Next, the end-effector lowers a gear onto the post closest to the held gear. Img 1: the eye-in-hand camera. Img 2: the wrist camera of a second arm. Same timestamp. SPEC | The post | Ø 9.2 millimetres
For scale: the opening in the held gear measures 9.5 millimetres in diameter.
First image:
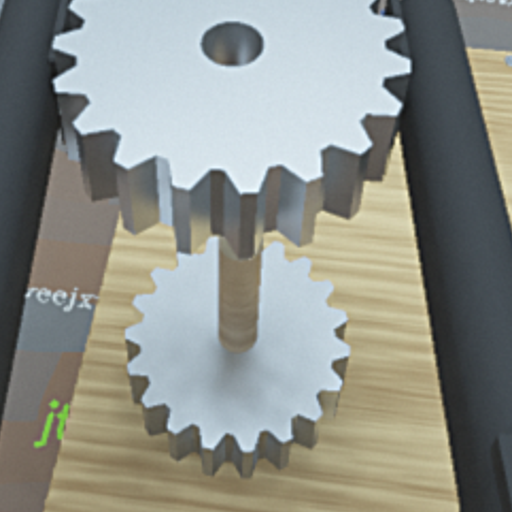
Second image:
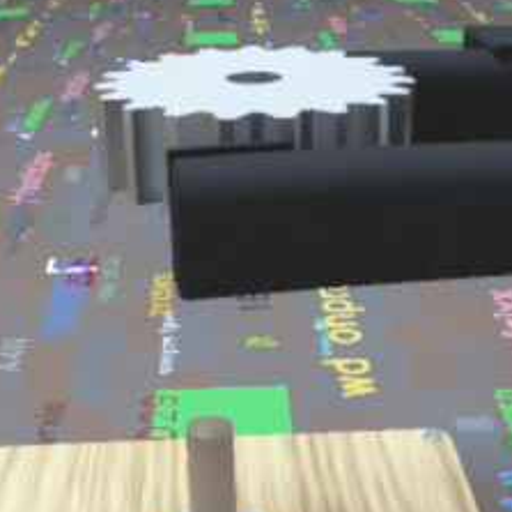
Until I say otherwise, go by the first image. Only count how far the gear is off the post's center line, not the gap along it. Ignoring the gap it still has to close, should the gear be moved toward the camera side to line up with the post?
No
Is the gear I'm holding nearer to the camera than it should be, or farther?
It's nearer than it should be.
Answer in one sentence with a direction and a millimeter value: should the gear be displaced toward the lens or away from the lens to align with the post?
It should be displaced 9.4 mm away from the lens.
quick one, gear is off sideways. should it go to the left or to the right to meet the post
to the right
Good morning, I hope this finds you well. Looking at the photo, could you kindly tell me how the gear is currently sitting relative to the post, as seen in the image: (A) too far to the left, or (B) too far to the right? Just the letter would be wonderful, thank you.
A
